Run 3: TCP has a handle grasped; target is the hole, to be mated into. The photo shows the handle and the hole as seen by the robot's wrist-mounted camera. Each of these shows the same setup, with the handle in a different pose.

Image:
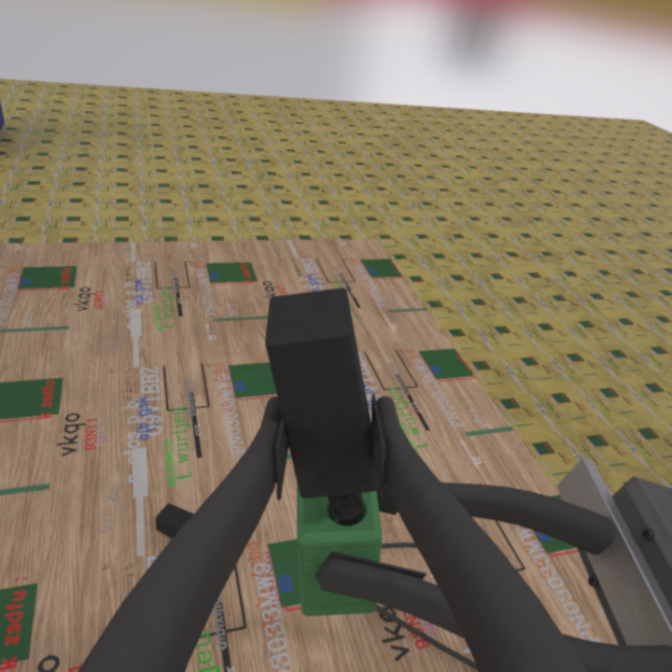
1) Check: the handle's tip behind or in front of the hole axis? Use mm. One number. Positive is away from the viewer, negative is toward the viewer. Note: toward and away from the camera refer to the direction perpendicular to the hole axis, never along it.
0
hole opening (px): (346, 508)
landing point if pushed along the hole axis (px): (347, 509)
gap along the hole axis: 2 mm

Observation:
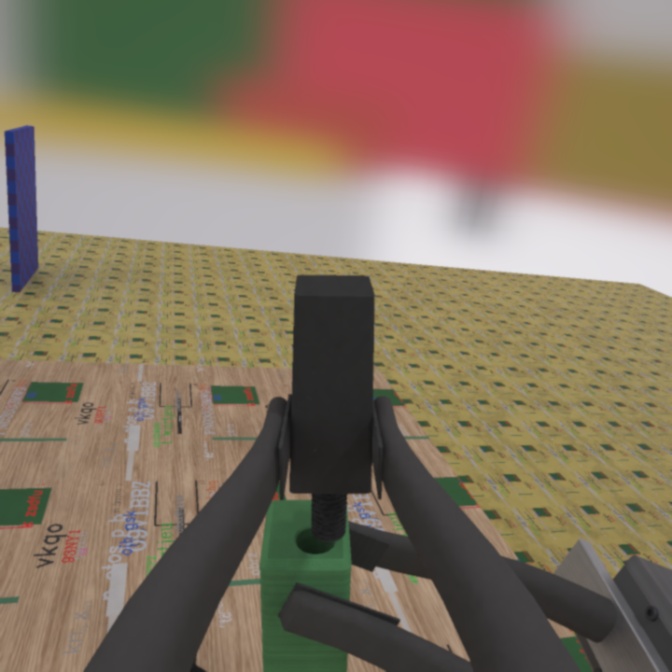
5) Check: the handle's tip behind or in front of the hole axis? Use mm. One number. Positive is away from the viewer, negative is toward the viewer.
0
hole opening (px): (315, 538)
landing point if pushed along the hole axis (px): (328, 539)
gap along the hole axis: 3 mm

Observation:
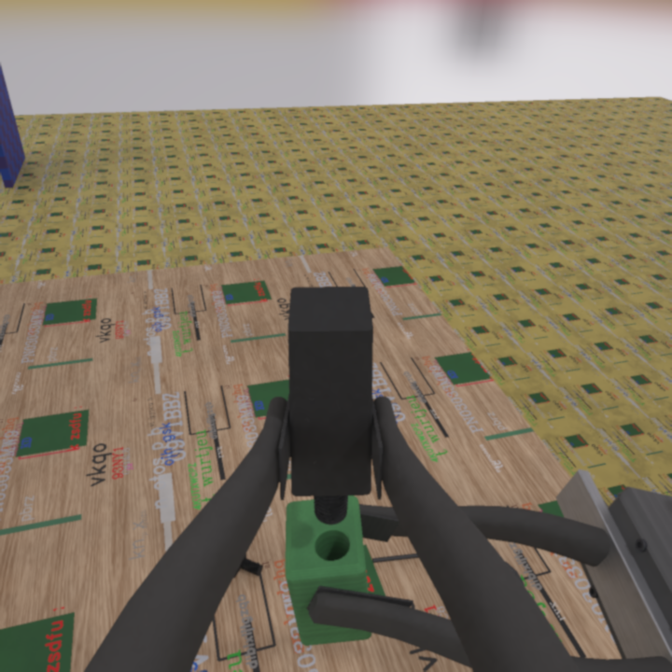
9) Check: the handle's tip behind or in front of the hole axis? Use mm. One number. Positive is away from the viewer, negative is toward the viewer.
-2
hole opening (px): (332, 544)
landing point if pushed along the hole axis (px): (336, 548)
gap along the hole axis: 18 mm

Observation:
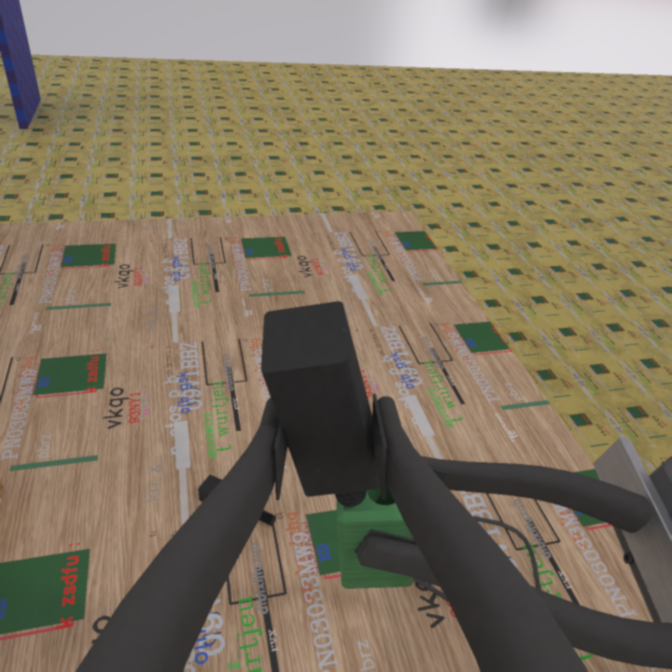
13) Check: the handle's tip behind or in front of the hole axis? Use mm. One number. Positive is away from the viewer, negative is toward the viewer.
-3
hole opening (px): (384, 489)
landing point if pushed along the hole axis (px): (351, 497)
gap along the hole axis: 3 mm

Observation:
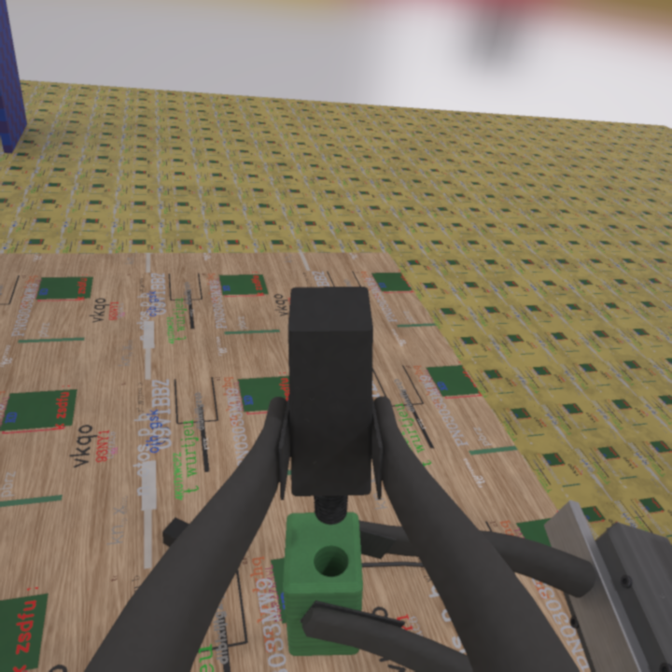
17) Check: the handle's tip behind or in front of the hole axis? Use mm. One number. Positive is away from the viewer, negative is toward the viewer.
0
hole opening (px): (331, 559)
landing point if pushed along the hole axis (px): (331, 559)
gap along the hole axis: 24 mm

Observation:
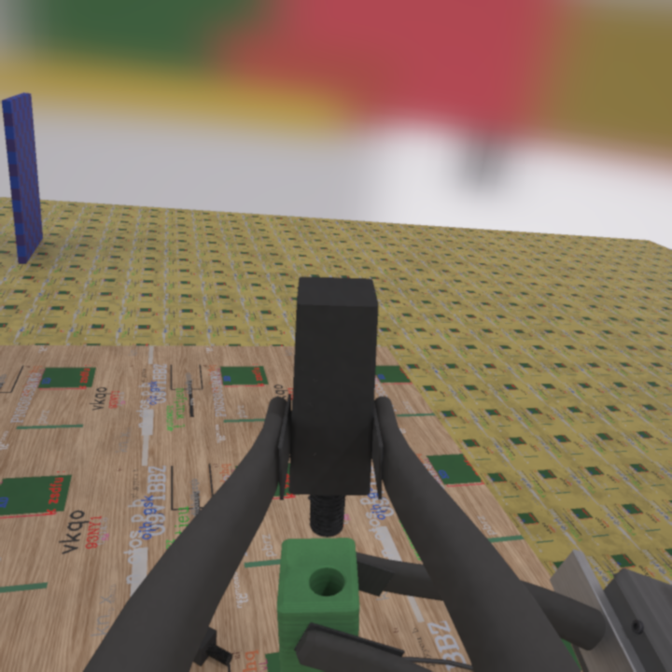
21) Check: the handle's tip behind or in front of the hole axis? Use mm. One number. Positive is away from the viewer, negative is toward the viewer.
-4
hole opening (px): (326, 580)
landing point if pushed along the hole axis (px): (327, 591)
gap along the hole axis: 26 mm

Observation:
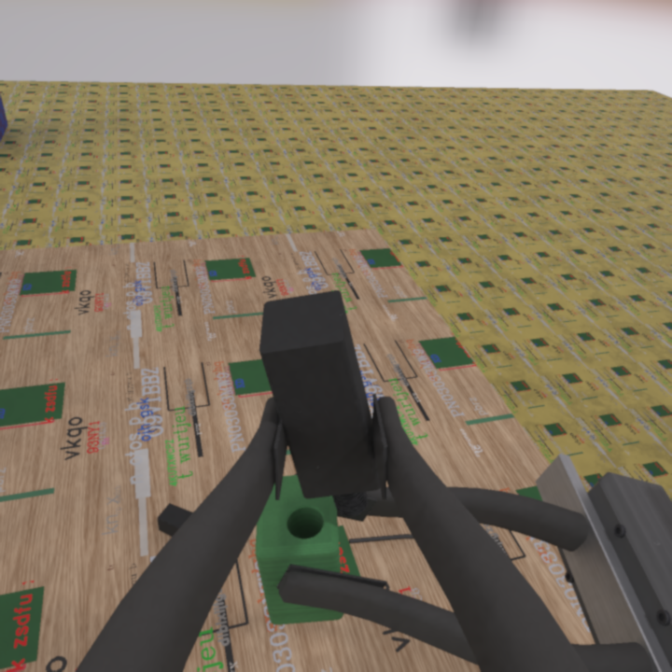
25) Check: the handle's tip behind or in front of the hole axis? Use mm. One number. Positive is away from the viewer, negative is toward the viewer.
0
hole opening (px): (305, 521)
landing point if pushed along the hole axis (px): (352, 516)
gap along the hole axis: 6 mm

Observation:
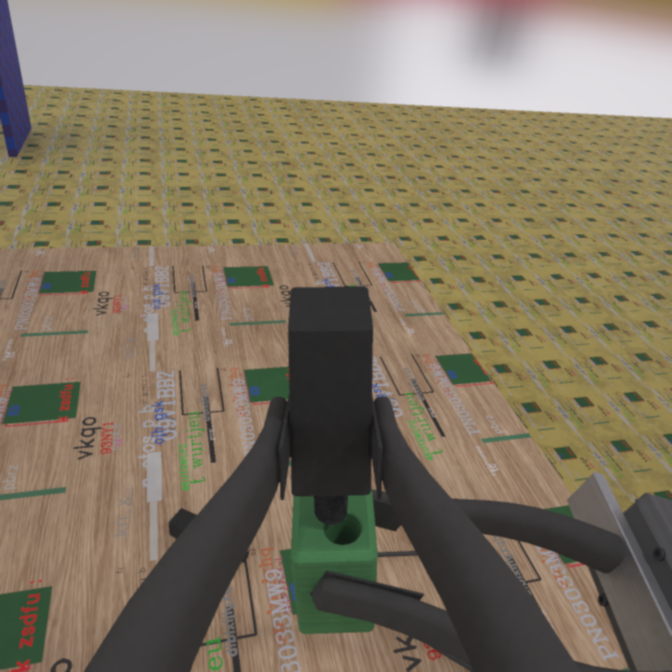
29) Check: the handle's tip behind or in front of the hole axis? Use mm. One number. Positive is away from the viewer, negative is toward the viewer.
3
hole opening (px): (342, 527)
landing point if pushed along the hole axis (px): (331, 519)
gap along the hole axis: 4 mm
